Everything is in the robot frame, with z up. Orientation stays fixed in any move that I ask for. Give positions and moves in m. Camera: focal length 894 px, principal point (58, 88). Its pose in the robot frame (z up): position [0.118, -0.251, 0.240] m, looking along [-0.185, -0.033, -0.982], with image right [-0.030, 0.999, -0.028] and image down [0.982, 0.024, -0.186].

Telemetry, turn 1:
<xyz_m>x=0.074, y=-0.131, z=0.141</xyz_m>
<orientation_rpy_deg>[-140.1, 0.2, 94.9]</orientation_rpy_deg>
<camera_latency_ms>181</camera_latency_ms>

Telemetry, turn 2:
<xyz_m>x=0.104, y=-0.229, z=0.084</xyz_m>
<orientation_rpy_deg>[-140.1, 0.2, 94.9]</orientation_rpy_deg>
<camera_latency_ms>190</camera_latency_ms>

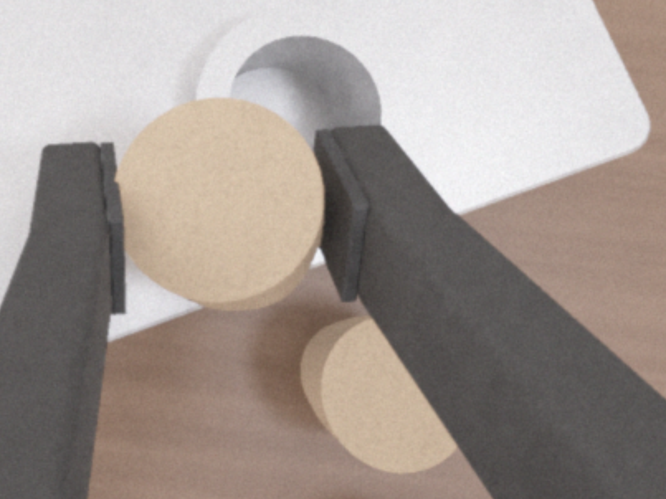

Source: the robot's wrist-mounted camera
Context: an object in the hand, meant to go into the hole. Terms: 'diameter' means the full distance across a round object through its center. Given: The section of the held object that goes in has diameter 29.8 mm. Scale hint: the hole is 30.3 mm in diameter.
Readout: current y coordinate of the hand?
-0.229 m
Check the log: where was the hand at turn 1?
x=0.074, y=-0.131, z=0.141
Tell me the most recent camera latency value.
190 ms
